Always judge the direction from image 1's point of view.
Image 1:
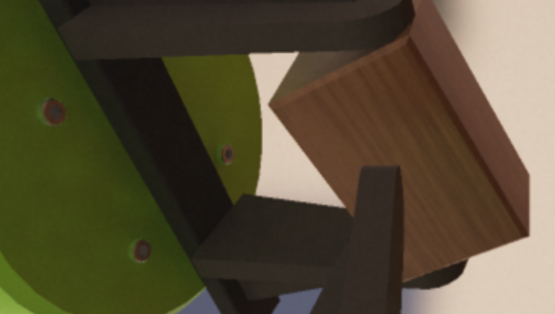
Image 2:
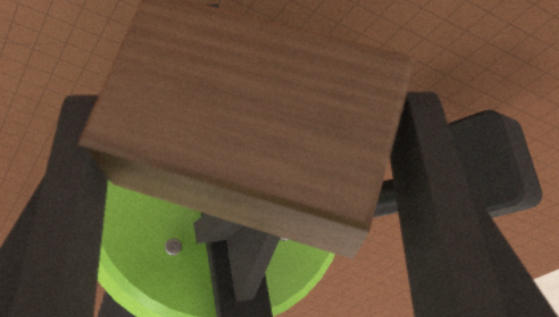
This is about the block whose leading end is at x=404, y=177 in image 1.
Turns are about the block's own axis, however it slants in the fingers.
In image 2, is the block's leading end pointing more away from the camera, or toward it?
Away

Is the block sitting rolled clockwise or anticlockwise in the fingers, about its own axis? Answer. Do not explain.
Anticlockwise
